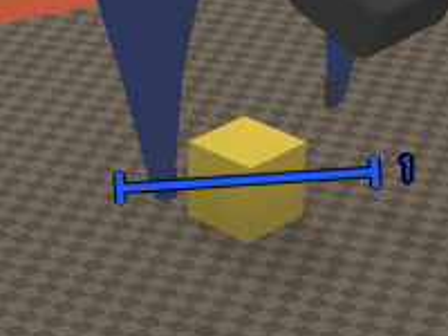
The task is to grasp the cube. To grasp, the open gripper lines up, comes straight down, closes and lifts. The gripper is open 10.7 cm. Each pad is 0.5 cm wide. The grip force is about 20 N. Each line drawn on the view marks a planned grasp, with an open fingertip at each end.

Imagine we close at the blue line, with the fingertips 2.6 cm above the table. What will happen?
It slips out as the fingers close.
